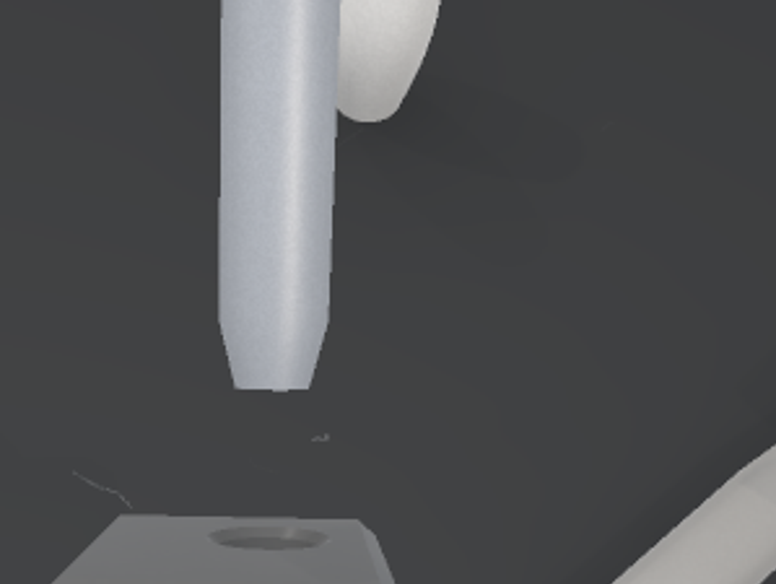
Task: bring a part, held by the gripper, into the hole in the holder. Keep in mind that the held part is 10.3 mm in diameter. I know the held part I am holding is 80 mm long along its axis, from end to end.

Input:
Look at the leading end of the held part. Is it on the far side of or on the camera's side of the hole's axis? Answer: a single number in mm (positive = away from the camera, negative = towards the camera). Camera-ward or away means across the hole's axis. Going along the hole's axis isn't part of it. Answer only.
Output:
0
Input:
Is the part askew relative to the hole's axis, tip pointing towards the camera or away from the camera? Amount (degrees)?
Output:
0 deg
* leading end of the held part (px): [271, 388]
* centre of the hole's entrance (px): [268, 537]
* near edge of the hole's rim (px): [268, 547]
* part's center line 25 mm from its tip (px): [278, 97]
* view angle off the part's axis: 87 deg
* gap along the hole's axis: 15 mm
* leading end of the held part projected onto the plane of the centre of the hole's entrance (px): [268, 537]
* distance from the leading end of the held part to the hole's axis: 0 mm
